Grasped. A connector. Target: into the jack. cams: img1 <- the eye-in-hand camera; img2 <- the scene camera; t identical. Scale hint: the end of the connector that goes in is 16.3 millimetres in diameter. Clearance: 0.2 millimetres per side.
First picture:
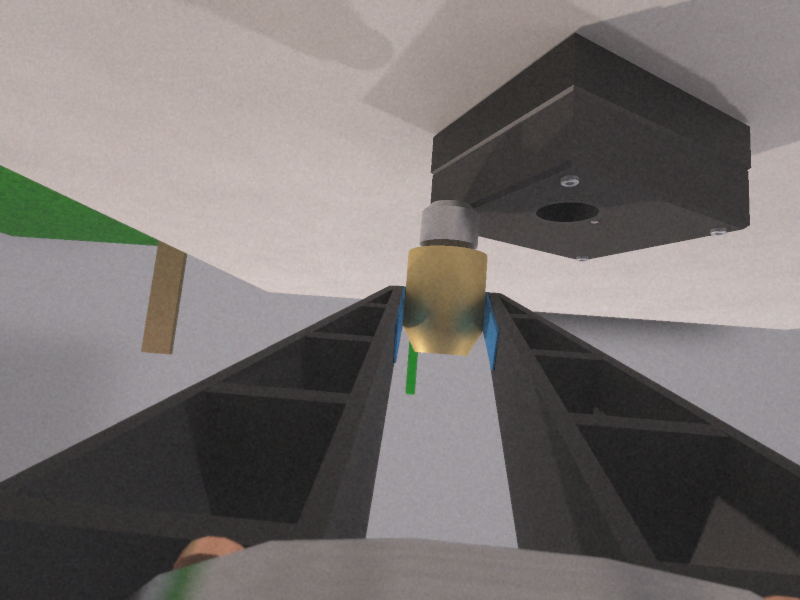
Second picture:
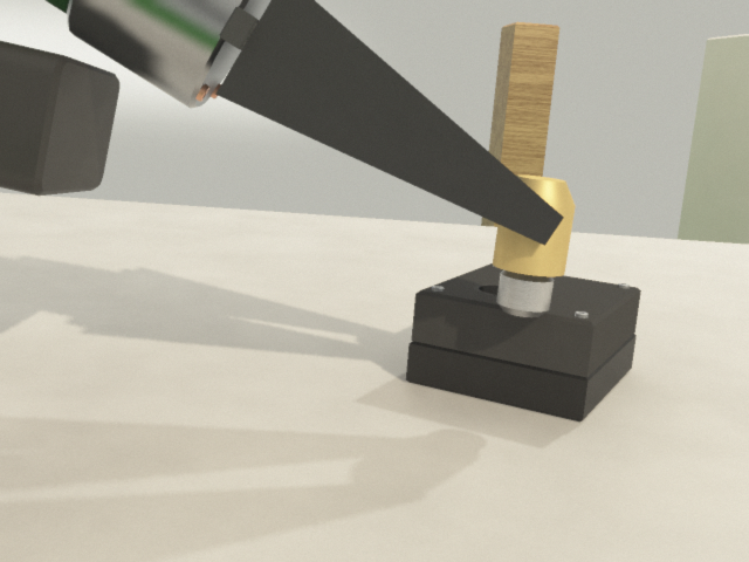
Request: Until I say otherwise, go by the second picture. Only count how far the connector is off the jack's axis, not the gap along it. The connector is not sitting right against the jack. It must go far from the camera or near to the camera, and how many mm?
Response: Far from the camera, by 31.8 mm.
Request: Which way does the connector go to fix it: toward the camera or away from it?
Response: Away from the camera, 31.8 mm.
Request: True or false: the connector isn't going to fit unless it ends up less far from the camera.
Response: False
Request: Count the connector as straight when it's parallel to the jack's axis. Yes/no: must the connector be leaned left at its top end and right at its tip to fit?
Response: yes
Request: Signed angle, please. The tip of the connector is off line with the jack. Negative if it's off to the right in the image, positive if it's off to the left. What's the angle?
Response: 2°
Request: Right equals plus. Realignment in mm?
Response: -6.8 mm
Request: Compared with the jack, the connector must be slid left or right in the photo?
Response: Left
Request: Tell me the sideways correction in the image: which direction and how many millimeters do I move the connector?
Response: Left, 6.8 mm
